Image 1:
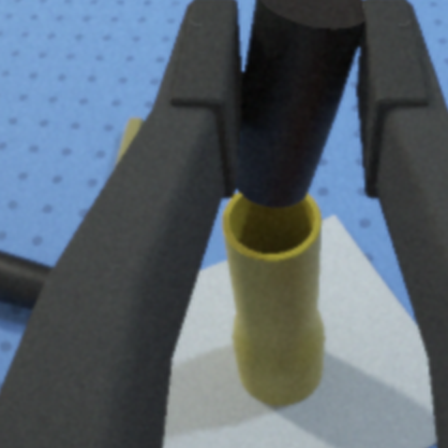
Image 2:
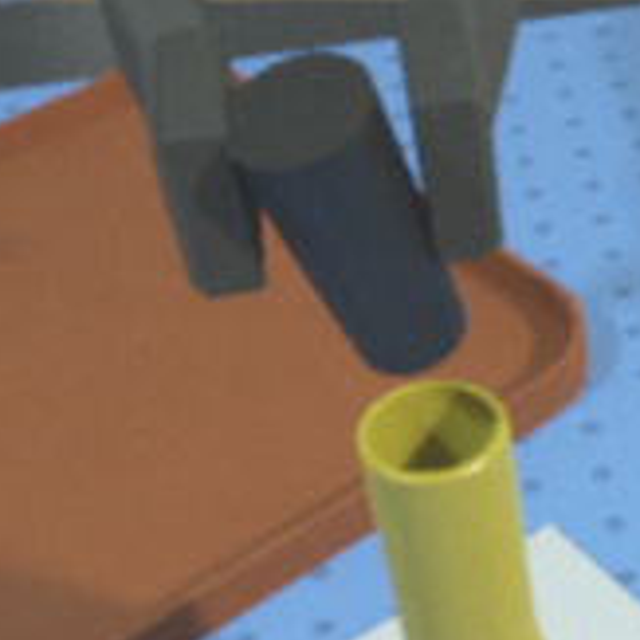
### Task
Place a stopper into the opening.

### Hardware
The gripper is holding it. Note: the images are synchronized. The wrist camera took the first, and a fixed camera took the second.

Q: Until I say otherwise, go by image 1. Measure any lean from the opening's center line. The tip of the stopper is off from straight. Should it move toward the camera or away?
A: away

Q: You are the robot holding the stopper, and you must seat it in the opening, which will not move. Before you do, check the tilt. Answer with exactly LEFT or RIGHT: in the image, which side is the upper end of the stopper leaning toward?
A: RIGHT

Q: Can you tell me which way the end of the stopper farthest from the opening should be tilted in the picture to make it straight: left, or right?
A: Left

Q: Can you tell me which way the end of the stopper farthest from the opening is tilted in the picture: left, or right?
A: Right

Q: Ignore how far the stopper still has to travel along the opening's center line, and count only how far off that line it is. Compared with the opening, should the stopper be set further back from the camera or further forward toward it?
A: Further back
